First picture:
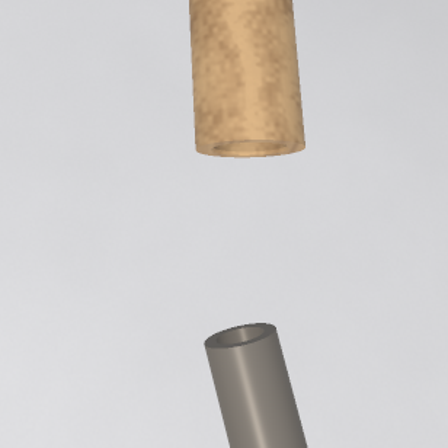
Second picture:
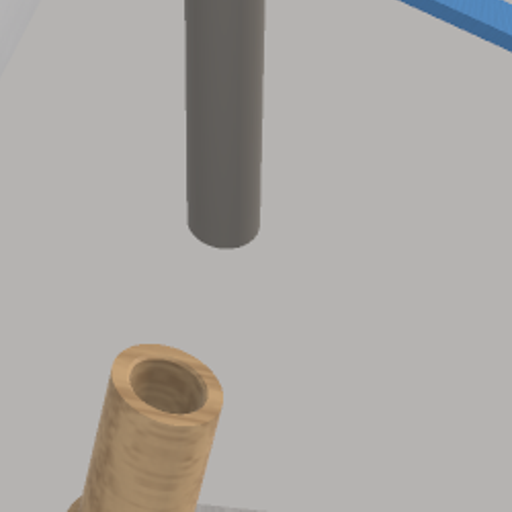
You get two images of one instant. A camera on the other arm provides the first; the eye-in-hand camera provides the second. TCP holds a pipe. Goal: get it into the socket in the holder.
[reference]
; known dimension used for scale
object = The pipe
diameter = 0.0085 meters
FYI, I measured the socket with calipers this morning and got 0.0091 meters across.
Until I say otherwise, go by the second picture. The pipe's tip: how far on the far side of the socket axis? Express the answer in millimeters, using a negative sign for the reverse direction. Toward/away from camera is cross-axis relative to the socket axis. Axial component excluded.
3
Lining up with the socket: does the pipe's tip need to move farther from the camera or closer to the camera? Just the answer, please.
Closer
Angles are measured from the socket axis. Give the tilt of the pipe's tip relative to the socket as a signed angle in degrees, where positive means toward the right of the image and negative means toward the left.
+9.7°
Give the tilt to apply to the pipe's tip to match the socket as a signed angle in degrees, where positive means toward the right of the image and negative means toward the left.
-9.7°
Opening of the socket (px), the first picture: (250, 149)
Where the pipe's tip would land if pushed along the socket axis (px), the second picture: (185, 371)
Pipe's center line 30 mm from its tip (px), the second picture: (224, 16)
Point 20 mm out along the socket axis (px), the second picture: (202, 241)
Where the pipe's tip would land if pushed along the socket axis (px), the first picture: (228, 146)
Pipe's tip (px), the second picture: (223, 221)
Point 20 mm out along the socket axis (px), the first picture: (261, 322)
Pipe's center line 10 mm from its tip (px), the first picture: (263, 427)
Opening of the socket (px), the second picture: (167, 383)
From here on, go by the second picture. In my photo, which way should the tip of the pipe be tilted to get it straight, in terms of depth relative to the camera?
Toward the camera
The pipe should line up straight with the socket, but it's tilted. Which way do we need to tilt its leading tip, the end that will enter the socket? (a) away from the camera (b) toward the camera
b
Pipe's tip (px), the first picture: (239, 335)
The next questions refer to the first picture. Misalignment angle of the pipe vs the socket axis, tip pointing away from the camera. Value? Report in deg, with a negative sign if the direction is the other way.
-13.8
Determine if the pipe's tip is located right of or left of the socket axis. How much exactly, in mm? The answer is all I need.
Left, 3 mm
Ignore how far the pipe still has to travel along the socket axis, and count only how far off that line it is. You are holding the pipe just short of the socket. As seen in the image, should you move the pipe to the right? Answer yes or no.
Yes
